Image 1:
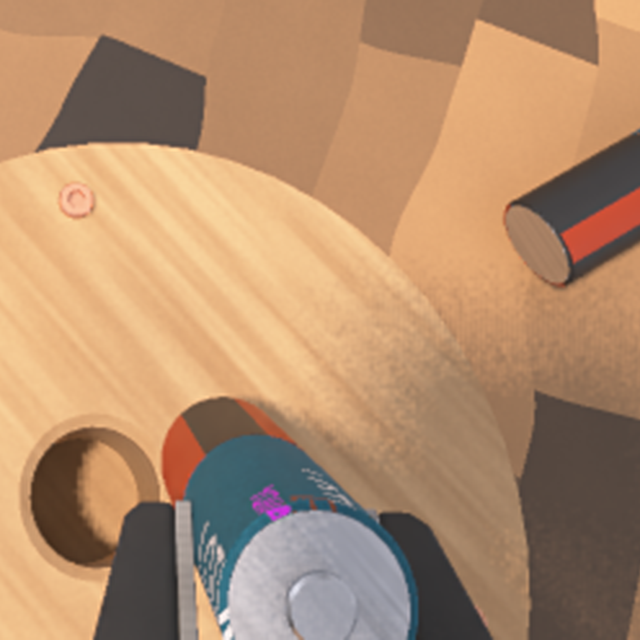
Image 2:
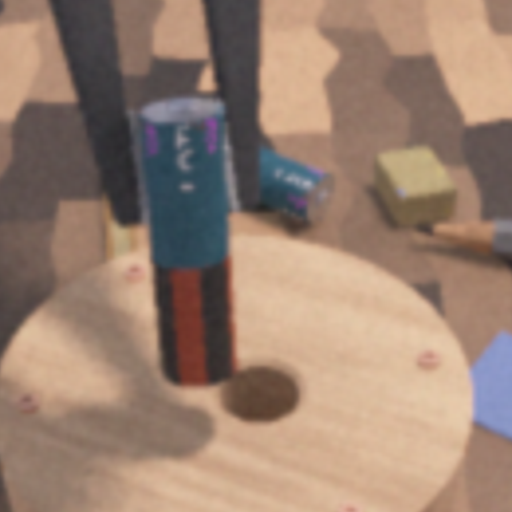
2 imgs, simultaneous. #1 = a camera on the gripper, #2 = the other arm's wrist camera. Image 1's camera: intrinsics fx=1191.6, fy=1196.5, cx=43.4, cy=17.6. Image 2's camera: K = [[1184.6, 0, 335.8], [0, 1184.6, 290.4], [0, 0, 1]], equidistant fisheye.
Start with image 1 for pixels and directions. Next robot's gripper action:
Swing the held battery's back end 4 deg right and 14 deg up in the image, pivoting on its tip. Shift the held battery 13.1 mm left and 3.2 mm down in the image. Then guide it straight in.
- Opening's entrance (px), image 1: (96, 495)
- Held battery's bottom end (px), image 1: (224, 462)
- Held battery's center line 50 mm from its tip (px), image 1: (319, 606)
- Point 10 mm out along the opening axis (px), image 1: (105, 493)
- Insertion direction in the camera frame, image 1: [-0.06, 0.39, 0.92]
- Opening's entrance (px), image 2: (259, 389)
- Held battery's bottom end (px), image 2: (199, 370)
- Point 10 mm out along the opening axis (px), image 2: (258, 352)
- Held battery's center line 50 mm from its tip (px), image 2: (180, 110)
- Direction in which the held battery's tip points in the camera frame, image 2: [0.01, 0.90, 0.45]
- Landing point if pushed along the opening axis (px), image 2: (202, 419)
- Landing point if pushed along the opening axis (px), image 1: (203, 467)
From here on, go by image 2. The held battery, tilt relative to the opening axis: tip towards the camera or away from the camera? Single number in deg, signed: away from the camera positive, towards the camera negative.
-14
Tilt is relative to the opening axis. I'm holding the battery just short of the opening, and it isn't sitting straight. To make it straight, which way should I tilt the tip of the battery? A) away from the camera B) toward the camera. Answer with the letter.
A
